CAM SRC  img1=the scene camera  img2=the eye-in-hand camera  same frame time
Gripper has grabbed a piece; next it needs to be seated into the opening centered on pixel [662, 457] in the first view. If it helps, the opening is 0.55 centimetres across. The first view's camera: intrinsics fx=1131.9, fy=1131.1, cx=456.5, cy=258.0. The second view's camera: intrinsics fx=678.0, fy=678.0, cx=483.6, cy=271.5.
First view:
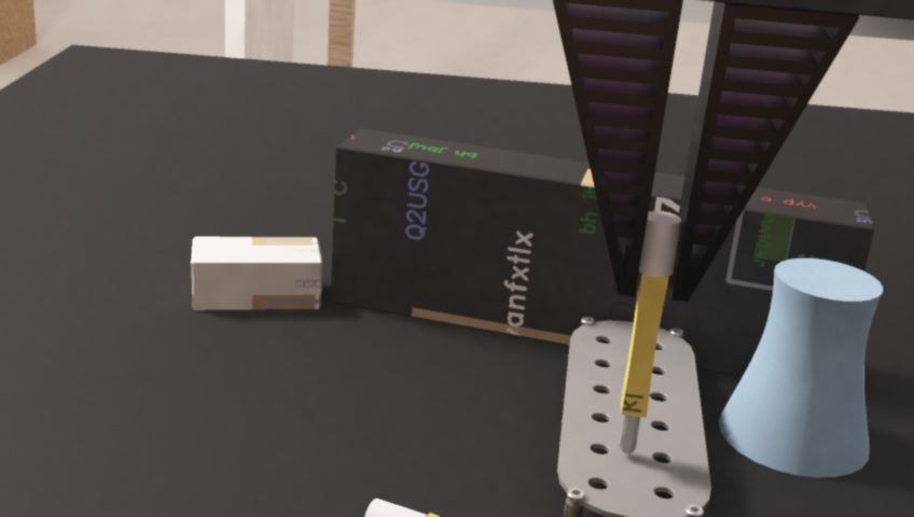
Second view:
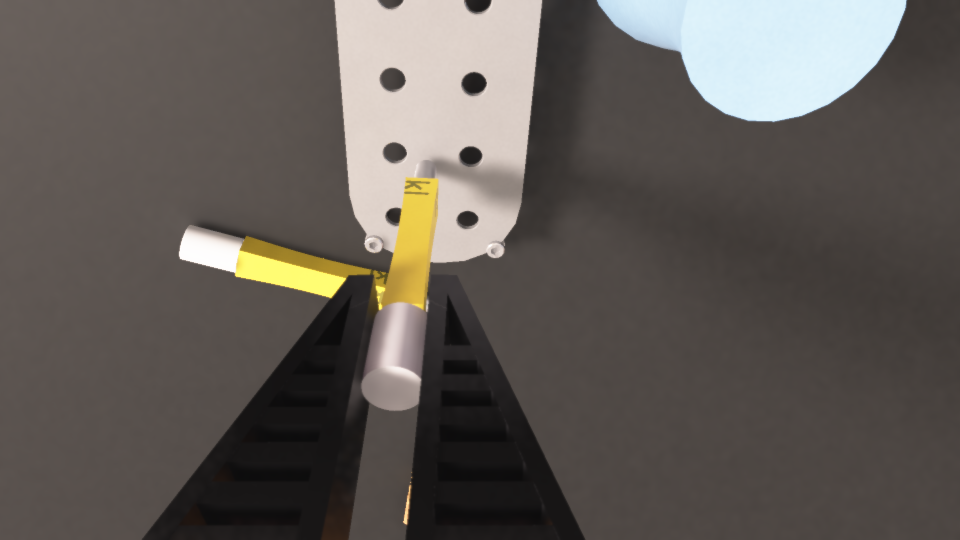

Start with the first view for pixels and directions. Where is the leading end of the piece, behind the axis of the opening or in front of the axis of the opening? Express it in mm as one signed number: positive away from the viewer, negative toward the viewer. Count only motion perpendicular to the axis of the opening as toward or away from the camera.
-3

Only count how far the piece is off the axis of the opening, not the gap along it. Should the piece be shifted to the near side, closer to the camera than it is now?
No
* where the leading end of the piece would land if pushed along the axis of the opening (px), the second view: (427, 162)
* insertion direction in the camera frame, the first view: [-0.08, 0.92, 0.39]
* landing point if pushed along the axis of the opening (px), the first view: (626, 455)
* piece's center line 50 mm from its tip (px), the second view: (406, 300)
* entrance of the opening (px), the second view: (471, 157)
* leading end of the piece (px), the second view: (426, 166)
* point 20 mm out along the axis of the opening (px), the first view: (672, 396)
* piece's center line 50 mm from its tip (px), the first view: (651, 291)
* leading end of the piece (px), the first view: (627, 450)

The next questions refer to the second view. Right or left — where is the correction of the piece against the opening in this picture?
Right
